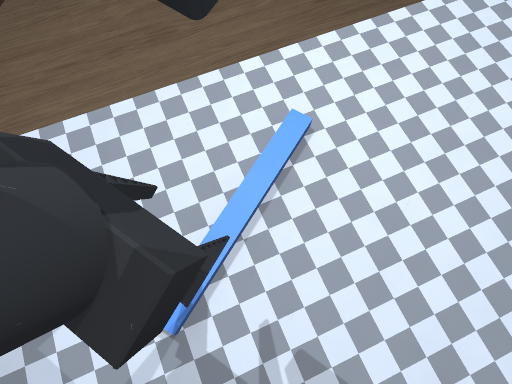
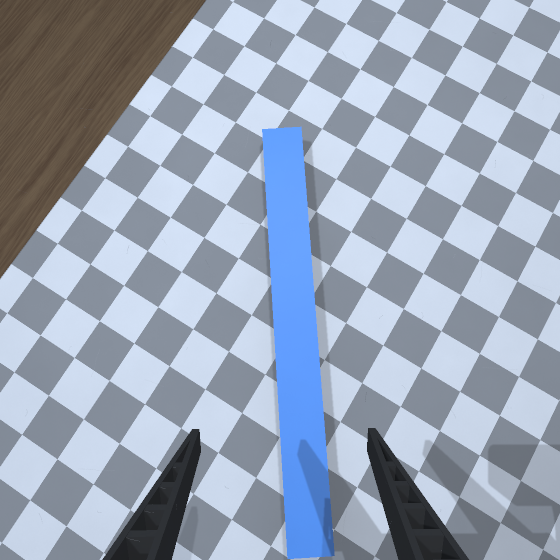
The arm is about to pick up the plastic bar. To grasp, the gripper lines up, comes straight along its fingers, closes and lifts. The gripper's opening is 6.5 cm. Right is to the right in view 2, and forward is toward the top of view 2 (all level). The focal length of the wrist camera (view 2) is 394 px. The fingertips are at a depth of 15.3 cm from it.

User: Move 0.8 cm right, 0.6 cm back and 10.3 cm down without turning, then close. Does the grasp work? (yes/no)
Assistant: yes
